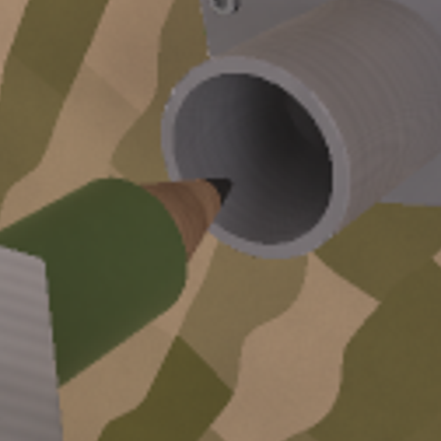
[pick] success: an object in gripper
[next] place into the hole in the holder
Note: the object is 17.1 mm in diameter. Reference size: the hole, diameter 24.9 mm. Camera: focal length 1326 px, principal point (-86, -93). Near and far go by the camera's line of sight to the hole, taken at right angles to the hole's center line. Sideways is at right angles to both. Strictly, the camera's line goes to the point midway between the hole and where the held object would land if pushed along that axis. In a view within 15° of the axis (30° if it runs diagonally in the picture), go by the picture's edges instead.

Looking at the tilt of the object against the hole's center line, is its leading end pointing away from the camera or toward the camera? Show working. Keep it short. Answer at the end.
If it were straight, the object would be seen about 37° from end-on
It's seen about 35° from end-on
Its tail end leans 37 - 35 = 2° toward the camera, so its leading end points away from the camera
Answer: away
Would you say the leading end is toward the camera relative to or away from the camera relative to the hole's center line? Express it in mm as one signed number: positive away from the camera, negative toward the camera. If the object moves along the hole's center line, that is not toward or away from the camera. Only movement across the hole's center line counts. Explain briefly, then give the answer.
Leading end at (226, 183), hole at (249, 158)
Gap along the axis ≈ 12.0 mm
Pushed straight in, it lands at (270, 156)
Its miss has a component of 18.6 px toward the camera
Scale that way ≈ 5.9 px/mm
Offset = 18.6 / 5.9 = 3.2 mm
Answer: -3.2
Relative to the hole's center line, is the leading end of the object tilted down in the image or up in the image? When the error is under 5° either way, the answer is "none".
none
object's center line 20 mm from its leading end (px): (146, 233)
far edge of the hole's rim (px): (190, 195)
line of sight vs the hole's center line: 35°
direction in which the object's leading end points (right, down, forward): [0.66, -0.15, 0.74]
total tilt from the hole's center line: 2°
